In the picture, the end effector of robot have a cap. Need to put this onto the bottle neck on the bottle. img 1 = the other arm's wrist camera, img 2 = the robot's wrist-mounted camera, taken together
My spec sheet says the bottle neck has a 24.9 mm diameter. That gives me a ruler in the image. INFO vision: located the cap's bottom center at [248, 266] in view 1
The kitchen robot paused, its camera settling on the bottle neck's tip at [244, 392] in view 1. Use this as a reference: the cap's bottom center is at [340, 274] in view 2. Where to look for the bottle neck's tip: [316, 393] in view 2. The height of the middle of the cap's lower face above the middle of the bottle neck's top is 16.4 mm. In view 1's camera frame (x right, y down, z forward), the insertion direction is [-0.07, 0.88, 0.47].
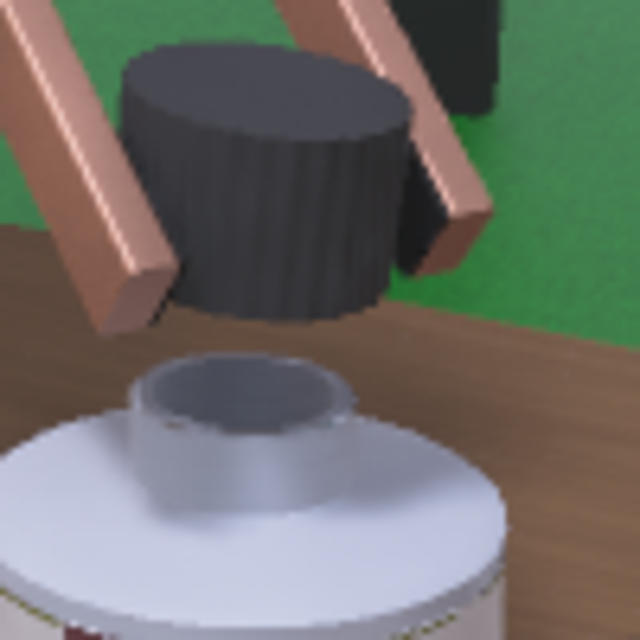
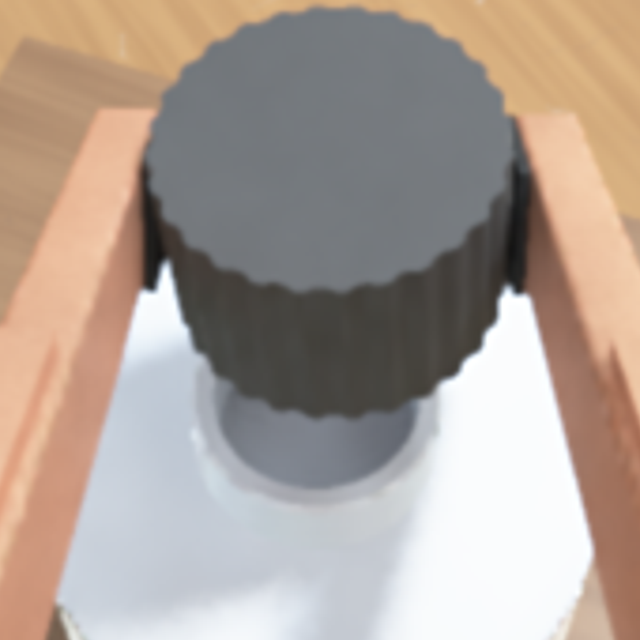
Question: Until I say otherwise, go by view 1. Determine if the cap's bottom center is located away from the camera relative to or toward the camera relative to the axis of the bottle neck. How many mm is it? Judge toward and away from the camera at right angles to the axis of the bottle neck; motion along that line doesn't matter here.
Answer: 4.3 mm toward
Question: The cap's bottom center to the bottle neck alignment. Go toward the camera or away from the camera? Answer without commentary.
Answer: Away
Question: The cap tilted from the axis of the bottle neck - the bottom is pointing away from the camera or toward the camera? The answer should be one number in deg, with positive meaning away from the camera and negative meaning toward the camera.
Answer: +1.3
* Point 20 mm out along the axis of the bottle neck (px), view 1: [248, 220]
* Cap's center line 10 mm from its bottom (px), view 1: [259, 177]
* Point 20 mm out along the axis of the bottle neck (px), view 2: [316, 290]
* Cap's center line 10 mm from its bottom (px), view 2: [335, 209]
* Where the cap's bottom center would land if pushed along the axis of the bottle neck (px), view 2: [339, 359]
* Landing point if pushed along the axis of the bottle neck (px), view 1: [245, 407]
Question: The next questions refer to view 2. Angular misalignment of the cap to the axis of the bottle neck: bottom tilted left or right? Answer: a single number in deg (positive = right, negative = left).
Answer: +3.5
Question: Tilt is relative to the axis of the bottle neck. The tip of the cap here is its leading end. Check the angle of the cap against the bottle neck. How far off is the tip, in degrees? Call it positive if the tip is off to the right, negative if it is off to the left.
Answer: +3.5°
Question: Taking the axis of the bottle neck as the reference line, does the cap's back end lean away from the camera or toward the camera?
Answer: Away
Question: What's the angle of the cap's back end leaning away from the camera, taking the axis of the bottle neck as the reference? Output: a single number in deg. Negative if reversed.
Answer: +3.7
